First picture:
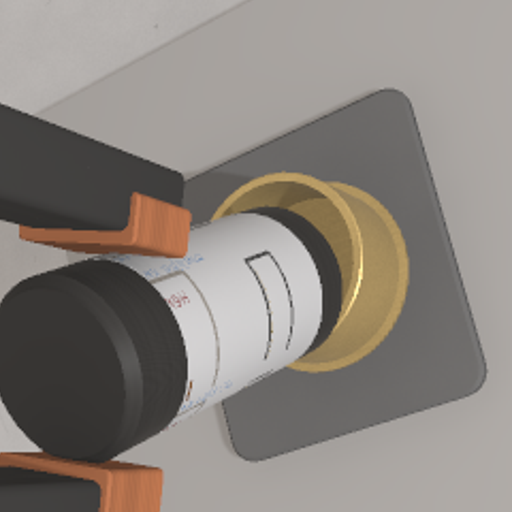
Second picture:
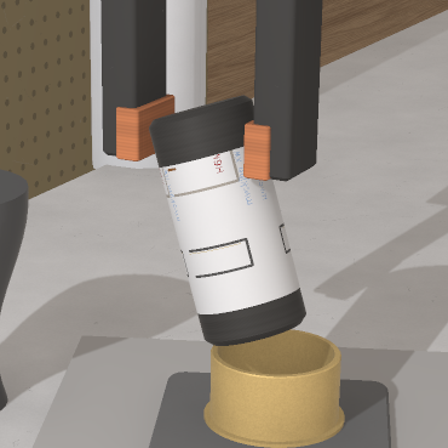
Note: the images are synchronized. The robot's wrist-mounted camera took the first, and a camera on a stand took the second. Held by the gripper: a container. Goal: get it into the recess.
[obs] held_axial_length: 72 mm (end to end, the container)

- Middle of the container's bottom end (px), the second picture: [256, 332]
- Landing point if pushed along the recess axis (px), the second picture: [256, 353]

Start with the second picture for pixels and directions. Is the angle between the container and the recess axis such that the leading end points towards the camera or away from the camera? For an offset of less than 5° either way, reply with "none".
Towards

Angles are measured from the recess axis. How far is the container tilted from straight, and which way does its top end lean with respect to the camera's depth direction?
11 degrees, top end away from the camera
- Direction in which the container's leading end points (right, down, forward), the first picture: [0.55, -0.31, 0.78]
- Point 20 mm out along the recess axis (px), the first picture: [232, 252]
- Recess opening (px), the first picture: [275, 265]
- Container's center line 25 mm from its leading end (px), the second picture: [237, 255]
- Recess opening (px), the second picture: [275, 351]

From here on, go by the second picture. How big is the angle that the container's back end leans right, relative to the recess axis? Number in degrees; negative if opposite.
-16

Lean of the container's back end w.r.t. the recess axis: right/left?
Left

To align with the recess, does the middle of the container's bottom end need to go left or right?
Right

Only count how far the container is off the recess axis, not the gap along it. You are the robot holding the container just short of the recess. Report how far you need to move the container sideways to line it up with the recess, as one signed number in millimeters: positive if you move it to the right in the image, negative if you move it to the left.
+6 mm
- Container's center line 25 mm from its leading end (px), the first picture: [214, 309]

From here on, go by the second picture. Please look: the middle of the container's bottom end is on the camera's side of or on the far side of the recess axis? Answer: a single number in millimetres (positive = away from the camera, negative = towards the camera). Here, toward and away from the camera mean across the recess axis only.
-3

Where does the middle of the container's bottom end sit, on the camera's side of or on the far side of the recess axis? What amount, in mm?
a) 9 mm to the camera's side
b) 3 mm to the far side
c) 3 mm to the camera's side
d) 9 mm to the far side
c
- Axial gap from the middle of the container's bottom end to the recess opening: 7 mm
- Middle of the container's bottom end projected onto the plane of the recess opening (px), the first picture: [293, 286]
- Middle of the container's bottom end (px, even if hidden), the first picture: [278, 282]
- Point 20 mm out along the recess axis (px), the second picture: [277, 292]
